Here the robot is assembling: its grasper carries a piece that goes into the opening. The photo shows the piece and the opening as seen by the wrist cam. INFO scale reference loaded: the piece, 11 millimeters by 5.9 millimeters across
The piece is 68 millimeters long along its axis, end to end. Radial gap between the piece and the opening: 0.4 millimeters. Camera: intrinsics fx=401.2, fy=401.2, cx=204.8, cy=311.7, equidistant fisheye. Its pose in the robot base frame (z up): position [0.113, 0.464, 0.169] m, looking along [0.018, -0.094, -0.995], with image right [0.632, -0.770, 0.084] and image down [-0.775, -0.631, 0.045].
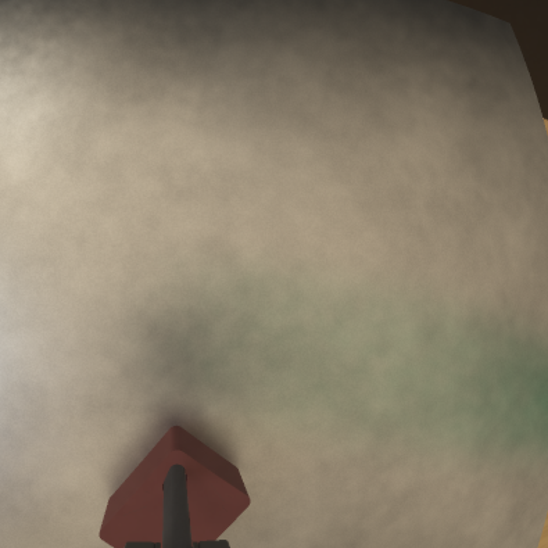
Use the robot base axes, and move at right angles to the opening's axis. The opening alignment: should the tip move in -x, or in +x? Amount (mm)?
4.2 mm -x
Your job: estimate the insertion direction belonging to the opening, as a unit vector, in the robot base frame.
[0.00, 0.00, -1.00]
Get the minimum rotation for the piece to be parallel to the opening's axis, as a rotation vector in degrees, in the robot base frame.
[0, 0, 0]
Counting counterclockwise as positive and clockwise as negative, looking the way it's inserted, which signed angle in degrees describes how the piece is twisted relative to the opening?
16°
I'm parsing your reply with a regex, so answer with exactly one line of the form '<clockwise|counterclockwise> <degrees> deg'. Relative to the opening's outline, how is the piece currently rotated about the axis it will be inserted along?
counterclockwise 16 deg
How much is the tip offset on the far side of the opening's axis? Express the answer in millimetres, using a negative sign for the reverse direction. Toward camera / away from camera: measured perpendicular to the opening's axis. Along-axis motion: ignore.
-5.5
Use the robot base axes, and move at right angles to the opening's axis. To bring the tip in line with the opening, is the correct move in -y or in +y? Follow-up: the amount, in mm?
3.5 mm -y
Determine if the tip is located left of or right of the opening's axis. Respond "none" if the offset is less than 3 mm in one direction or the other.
none
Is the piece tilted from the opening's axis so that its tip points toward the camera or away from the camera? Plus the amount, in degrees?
0°
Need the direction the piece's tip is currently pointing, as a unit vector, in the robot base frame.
[0.00, 0.00, -1.00]
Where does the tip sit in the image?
x=174, y=477
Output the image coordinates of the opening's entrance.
x=174, y=482
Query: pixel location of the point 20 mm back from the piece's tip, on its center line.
x=175, y=504
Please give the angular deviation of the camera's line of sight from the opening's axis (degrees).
27
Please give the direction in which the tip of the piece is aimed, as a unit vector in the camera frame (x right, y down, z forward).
[-0.08, -0.04, 1.00]
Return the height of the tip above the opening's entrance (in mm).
6.6
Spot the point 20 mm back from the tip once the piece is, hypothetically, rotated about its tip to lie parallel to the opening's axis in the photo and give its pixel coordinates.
x=175, y=504
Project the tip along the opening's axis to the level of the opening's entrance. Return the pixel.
x=174, y=469
